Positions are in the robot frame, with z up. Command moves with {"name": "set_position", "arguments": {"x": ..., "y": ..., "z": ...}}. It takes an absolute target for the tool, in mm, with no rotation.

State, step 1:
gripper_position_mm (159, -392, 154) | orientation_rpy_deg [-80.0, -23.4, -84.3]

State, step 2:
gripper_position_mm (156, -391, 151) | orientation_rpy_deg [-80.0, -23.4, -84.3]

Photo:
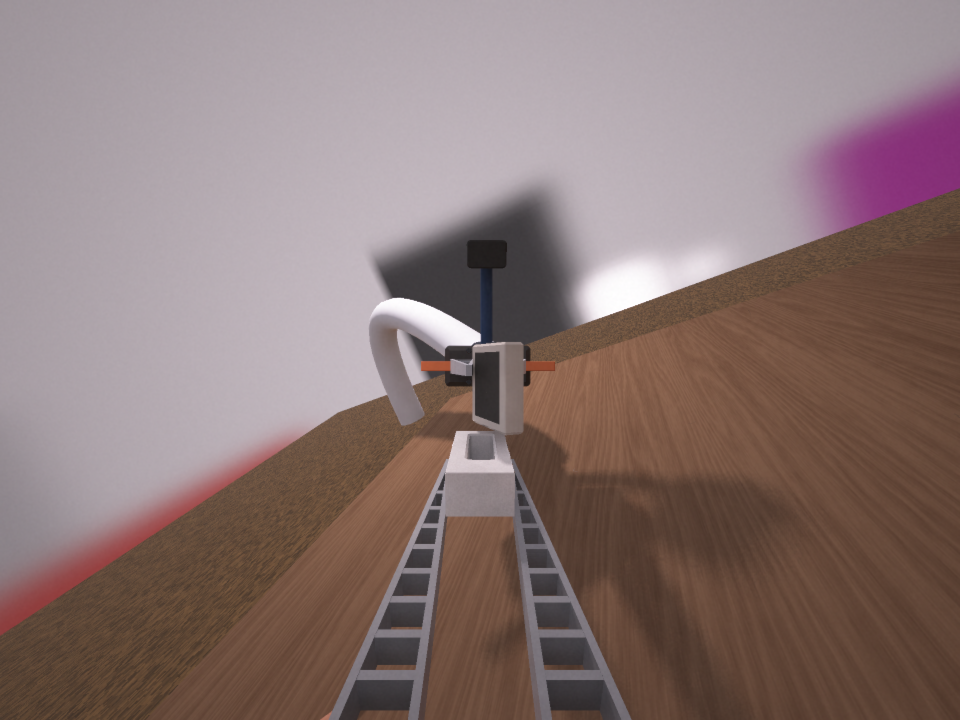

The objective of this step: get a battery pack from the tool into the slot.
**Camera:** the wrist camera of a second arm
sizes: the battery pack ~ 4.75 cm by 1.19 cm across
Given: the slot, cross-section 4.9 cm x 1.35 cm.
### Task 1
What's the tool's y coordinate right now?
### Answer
-391 mm
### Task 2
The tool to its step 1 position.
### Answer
{"name": "set_position", "arguments": {"x": 159, "y": -392, "z": 154}}
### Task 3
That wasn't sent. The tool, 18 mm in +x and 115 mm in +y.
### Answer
{"name": "set_position", "arguments": {"x": 174, "y": -276, "z": 151}}
